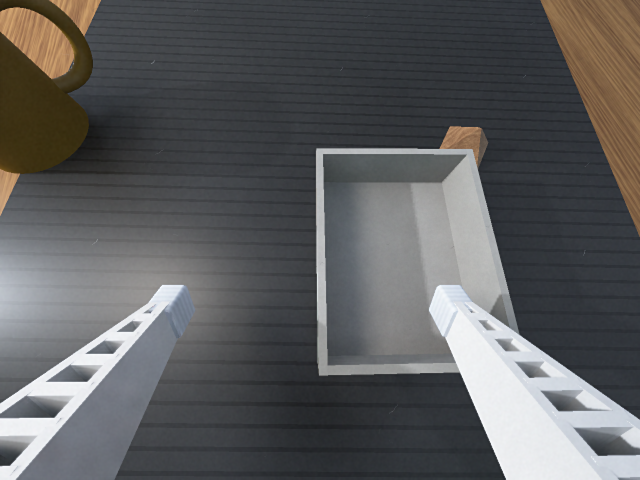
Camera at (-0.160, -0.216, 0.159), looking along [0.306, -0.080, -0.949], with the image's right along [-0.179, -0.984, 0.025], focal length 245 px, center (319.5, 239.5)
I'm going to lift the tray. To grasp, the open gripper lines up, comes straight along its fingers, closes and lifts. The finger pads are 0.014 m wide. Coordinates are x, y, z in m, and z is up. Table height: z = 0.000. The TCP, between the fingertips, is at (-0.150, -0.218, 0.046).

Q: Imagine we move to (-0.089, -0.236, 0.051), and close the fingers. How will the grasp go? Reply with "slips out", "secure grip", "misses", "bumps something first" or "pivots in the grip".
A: misses

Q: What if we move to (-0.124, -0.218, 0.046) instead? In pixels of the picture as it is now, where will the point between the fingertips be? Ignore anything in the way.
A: (304, 244)

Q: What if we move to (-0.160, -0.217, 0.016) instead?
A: (315, 322)

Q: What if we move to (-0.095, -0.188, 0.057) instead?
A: (230, 188)

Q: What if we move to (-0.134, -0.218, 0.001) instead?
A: (309, 279)

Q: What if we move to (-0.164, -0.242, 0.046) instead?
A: (373, 320)

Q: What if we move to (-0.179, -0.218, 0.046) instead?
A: (325, 369)
